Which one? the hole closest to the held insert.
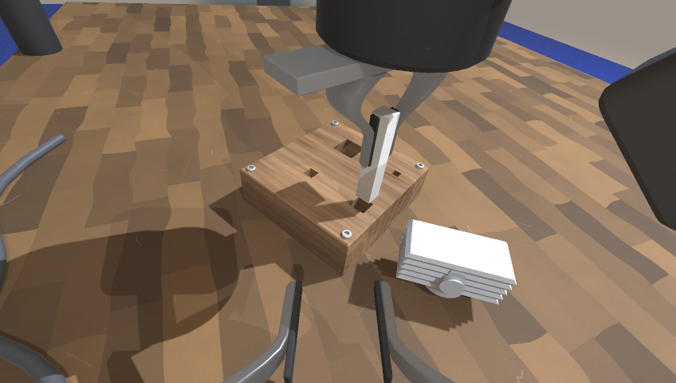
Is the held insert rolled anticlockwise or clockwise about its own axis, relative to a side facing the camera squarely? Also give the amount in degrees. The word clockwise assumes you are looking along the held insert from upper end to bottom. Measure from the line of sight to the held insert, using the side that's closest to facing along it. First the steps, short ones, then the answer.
Across its bottom, its midline runs from (360,191) to (373,199)
Square to the camera, that would run from (358,193) to (374,197)
So it's rolled about 27° clockwise
Final answer: clockwise, 27°
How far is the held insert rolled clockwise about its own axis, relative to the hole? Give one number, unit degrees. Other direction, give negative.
1
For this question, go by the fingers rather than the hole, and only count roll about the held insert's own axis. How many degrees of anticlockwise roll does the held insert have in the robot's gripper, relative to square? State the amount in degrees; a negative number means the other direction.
11
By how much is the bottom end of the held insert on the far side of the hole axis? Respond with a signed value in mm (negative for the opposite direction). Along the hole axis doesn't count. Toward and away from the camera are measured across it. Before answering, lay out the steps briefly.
Bottom at (366,195), hole at (361,204)
Gap along the axis ≈ 8.9 mm
Pushed straight in, it lands at (364,206)
Its miss has a component of 1.2 px nearer to the camera
Scale that way ≈ 1.13 px/mm
Offset = 1.2 / 1.13 = 1.1 mm
Final answer: -1.1
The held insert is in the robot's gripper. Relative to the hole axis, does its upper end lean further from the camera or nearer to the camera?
further
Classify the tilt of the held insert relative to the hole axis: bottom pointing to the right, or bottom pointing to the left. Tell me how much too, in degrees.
left, 1°
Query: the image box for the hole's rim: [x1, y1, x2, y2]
[349, 195, 373, 213]
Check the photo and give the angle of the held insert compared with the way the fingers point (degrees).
3°
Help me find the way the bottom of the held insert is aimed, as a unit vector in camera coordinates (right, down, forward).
[-0.11, 0.75, 0.66]
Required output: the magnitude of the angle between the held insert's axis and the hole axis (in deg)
2°
